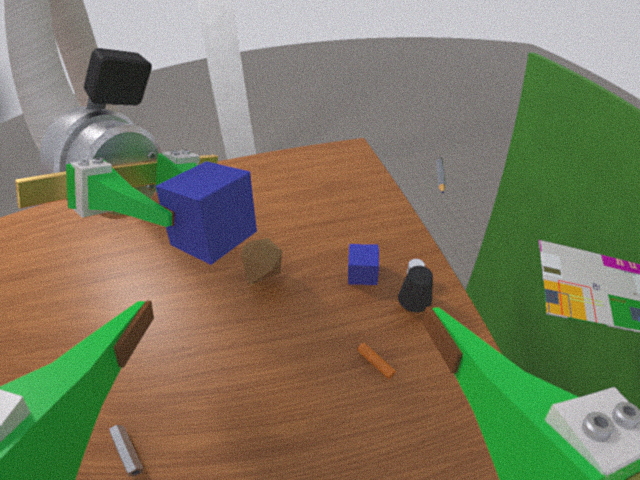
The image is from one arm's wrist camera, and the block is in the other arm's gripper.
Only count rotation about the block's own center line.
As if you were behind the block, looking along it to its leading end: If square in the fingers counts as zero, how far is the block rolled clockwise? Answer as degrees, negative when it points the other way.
15
